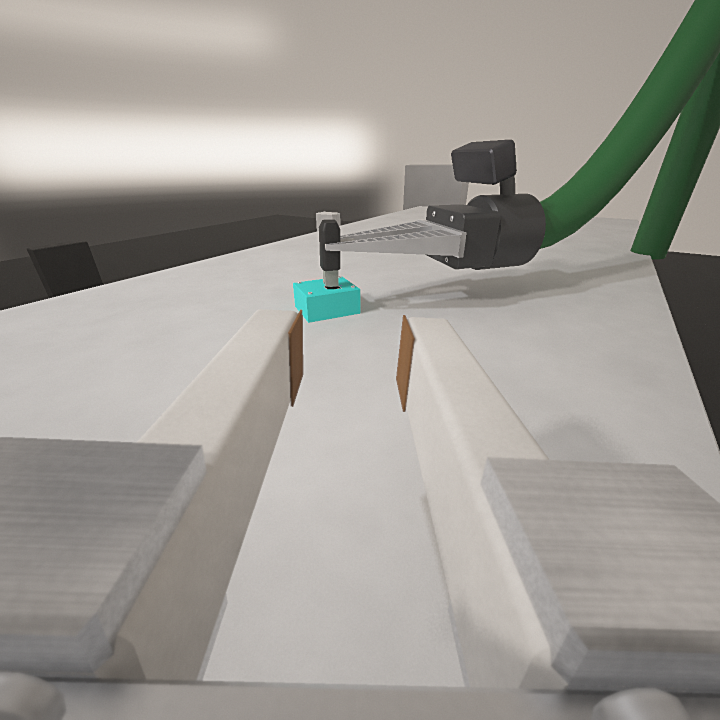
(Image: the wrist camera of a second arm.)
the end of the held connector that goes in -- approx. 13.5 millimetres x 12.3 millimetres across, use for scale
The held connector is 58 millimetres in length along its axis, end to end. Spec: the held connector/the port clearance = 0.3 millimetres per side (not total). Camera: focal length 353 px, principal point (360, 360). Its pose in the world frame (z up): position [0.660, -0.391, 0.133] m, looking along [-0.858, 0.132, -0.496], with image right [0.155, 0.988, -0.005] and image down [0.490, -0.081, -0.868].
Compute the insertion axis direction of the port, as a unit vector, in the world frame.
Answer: [0.00, 0.00, -1.00]

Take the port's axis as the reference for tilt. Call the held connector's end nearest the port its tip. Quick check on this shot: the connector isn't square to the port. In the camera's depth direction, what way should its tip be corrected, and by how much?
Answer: Toward the camera, 6°

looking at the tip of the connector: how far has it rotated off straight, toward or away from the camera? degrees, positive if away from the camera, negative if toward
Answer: +6°

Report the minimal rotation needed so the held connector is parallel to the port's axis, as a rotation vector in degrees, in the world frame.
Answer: [1, -6, 0]

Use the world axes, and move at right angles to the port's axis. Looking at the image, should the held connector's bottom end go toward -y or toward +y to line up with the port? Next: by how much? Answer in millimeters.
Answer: 1.3 mm +y

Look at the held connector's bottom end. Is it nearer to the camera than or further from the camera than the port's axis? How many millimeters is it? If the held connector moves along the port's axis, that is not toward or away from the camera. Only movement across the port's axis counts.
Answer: Can't tell exactly from this view: probably between 1.0 mm nearer and 12.0 mm further. A closer look or another angle would help.

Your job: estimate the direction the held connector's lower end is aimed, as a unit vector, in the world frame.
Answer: [-0.11, -0.02, -0.99]

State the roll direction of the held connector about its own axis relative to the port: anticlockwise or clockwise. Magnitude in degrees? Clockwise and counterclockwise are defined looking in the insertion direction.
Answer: Unclear from this view: probably between 18° clockwise and 16° anticlockwise. A closer look or another angle would help.

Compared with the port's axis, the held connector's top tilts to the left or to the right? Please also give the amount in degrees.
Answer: 2° right

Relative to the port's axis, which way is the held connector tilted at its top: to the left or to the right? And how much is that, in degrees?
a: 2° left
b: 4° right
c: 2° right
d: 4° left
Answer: c
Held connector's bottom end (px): (330, 284)
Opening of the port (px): (332, 287)
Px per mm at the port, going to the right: 1.0
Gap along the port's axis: 2.7 mm
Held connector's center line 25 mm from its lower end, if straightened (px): (329, 257)
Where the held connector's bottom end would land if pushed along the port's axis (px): (330, 286)
